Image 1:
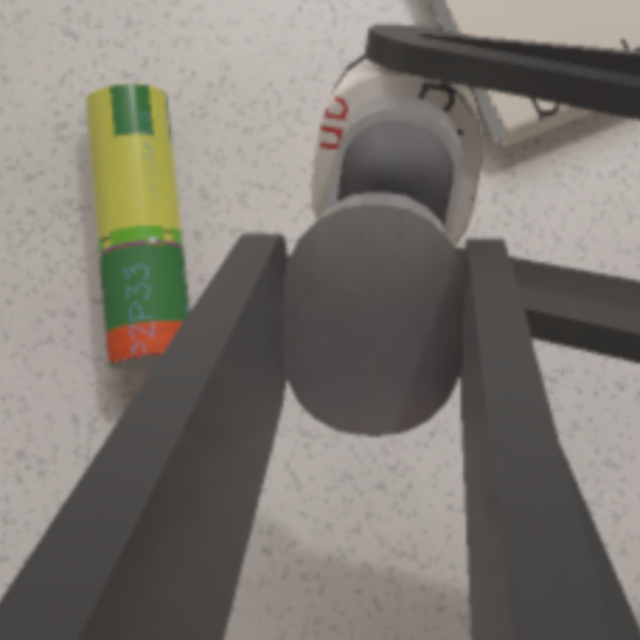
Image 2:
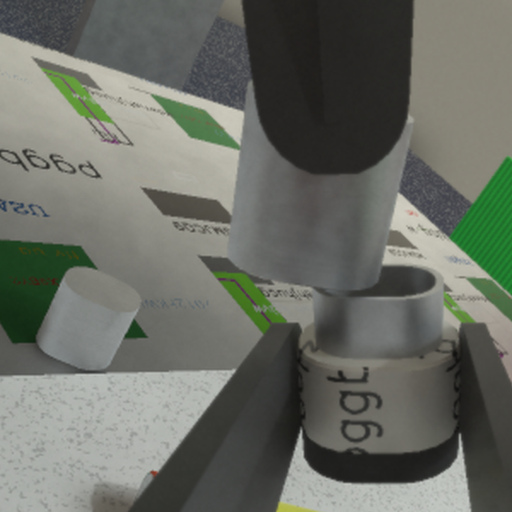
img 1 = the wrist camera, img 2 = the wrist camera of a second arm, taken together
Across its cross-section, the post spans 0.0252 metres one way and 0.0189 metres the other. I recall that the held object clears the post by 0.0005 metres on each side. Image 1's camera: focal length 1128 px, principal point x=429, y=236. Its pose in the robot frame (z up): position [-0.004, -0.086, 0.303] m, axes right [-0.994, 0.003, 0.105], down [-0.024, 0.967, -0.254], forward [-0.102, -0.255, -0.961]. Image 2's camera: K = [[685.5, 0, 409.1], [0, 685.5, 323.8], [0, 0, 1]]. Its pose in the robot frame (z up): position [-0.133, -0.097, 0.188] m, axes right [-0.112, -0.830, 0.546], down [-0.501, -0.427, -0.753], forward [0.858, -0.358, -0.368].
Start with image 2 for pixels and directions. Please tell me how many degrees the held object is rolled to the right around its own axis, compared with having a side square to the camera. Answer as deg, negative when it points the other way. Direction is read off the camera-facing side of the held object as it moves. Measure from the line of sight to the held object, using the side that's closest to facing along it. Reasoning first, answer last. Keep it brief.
Across its leading end, its midline runs from x=227, y=251 to x=378, y=275
Square to the camera, that would run from x=228, y=249 to x=378, y=277
So it's rolled about 4° to the right
Answer: +4
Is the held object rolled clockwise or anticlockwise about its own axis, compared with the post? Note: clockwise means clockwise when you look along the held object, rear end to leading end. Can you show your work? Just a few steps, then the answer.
Across its leading end, its midline runs from x=227, y=251 to x=378, y=275
Matched to the post, that would run from x=229, y=247 to x=378, y=279
So it's rolled about 8° anticlockwise
Answer: anticlockwise
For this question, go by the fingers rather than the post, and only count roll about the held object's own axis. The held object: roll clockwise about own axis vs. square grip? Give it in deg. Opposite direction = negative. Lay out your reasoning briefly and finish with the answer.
Across its leading end, its midline runs from x=227, y=251 to x=378, y=275
Square in the fingers, that would run from x=227, y=251 to x=378, y=275
So it's rolled about 0°
Answer: 0
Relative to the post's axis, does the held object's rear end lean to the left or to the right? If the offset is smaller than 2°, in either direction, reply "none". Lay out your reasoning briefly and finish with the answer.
Leading end at x=304, y=263
10 mm back along its center line: x=313, y=213
If it were straight, that would be at x=301, y=212
The difference has a component of 12.3 px to the right
At about 5.5 px/mm, that's 12.3 / 5.5 = 2.2 mm
Its rear end leans asin(2.2 / 10) = 13° that way, so its leading end points to the left
Answer: right
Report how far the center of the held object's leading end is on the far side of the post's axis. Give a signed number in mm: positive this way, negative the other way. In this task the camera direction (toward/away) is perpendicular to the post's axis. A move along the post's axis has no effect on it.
+1.6
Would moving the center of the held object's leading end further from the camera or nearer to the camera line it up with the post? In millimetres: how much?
nearer, 1.6 mm
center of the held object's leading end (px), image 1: x=377, y=288
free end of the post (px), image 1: x=394, y=194
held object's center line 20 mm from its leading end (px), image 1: x=375, y=308
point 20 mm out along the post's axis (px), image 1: x=389, y=235
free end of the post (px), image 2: x=378, y=280
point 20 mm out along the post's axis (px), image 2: x=375, y=176
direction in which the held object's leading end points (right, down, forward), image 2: [-0.22, 0.89, 0.41]
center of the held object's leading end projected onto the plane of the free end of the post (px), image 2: x=305, y=279
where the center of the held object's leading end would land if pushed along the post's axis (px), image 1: x=378, y=281
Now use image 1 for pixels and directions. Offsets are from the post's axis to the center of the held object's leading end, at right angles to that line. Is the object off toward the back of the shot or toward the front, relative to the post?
Toward the back
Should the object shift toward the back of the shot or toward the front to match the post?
Toward the front
